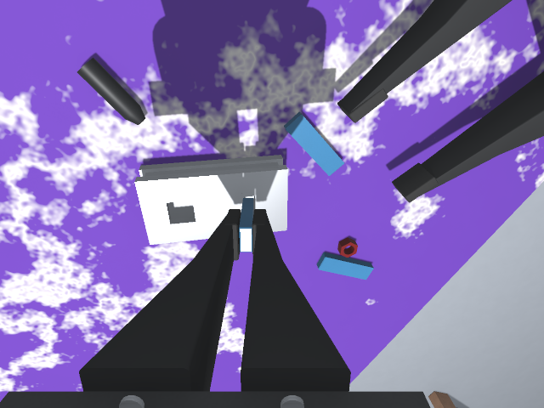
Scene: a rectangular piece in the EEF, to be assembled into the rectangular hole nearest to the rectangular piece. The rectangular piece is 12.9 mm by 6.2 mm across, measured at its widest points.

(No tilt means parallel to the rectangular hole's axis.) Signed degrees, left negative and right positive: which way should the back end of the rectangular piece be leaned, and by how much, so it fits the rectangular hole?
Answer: +5.4°
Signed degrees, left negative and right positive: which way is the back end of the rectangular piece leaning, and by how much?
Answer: -5.4°
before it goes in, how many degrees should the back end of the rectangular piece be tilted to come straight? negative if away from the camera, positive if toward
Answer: -13.3°
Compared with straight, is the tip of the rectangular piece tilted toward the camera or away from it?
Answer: The tip is tilted 13.3° away from the camera.
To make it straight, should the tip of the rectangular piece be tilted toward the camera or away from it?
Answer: The tip should be tilted 13.3° toward the camera.
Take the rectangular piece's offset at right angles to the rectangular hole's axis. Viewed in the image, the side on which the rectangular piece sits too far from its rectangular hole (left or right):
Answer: Left
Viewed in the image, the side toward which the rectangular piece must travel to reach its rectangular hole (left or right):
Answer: Right
